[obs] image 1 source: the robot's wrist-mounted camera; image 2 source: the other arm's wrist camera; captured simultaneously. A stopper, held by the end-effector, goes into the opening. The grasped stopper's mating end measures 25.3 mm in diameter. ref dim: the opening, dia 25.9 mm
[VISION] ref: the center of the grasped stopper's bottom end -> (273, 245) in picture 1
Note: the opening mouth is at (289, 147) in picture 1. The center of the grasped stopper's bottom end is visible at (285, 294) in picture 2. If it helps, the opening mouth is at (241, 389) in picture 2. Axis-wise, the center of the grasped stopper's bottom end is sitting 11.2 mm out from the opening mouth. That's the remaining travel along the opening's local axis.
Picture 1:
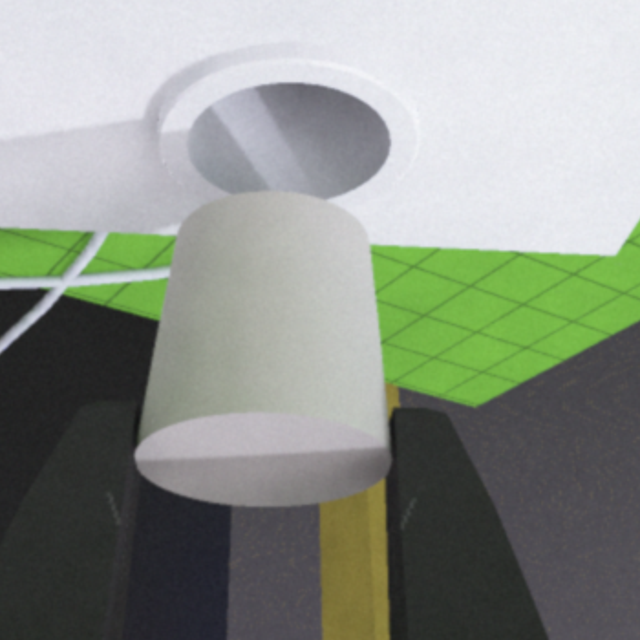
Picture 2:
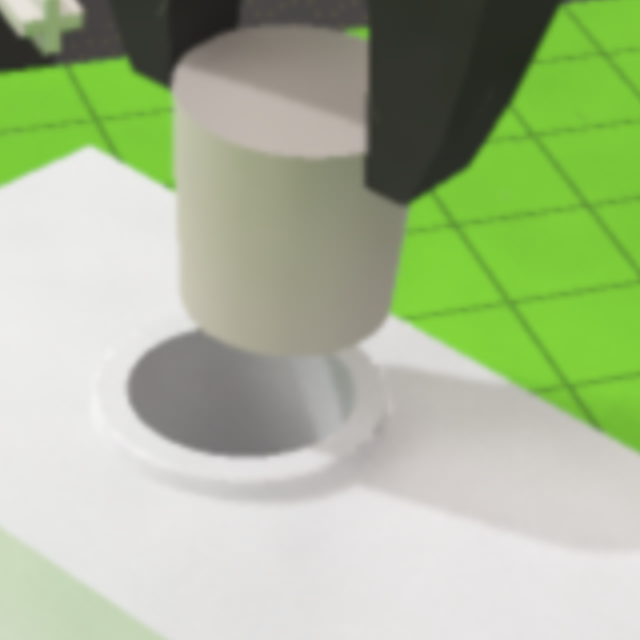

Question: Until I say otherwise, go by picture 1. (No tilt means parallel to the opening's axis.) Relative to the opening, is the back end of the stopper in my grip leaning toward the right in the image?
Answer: No
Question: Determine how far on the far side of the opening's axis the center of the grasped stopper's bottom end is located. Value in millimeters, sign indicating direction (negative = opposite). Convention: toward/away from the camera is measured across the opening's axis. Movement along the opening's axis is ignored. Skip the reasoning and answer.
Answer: 5
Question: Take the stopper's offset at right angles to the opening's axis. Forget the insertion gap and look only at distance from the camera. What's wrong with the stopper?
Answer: Too far from the camera.
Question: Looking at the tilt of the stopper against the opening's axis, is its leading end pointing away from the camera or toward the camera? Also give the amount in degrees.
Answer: 0°
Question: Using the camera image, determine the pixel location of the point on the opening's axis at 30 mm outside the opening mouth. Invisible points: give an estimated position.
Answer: (290, 377)
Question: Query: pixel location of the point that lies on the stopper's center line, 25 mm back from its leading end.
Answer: (264, 455)
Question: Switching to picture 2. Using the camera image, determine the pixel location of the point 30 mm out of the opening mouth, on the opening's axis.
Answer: (250, 156)
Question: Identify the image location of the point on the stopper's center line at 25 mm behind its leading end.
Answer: (300, 96)
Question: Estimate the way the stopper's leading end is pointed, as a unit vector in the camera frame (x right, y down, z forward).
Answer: [-0.08, 0.77, 0.64]
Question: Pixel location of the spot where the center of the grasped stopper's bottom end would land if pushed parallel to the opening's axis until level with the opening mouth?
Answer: (281, 378)
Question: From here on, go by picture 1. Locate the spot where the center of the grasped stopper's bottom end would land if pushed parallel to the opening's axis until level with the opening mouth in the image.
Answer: (273, 169)
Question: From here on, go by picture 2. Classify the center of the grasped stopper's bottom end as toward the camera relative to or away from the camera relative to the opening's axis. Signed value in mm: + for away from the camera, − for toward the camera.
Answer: 3
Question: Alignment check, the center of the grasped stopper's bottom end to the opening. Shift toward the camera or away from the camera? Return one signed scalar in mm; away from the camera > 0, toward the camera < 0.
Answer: -3
